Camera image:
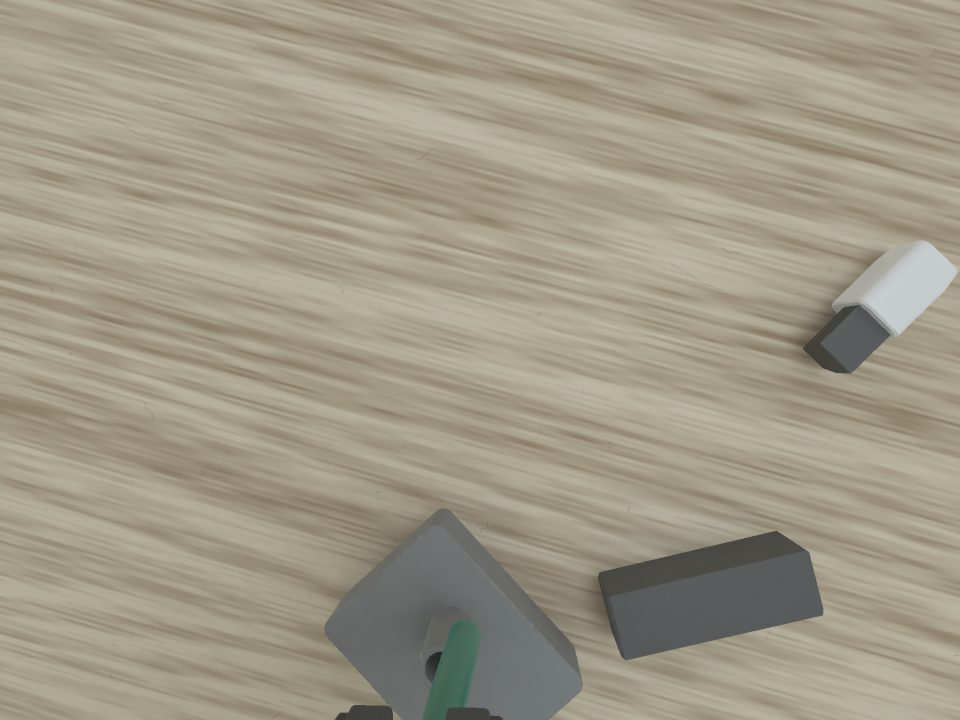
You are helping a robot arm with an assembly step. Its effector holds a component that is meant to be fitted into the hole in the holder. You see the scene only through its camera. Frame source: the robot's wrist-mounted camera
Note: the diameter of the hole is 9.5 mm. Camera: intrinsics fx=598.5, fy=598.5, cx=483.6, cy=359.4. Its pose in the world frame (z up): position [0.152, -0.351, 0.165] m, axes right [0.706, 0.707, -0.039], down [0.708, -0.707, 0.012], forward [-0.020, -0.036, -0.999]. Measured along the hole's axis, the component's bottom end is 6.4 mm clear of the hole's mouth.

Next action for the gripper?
Tilt the component's back end 2.9° right, pivoting on its tip. Move the component 4 mm left and 13 mm to the far side. Then slide it straight in.
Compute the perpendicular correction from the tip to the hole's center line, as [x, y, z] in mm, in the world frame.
[4.0, -13.2, 0.0]
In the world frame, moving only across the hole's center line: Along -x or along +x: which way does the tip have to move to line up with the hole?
+x
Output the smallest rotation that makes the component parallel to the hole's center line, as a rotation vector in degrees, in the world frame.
[-1, 3, 0]
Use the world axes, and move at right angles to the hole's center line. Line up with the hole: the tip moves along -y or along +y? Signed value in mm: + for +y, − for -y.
-13
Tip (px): (464, 636)
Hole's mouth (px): (442, 669)
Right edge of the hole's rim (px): (459, 673)
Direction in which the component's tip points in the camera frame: [0.09, 0.01, 1.00]
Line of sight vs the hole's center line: 28.6°
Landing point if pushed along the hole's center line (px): (466, 624)
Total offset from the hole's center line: 14 mm
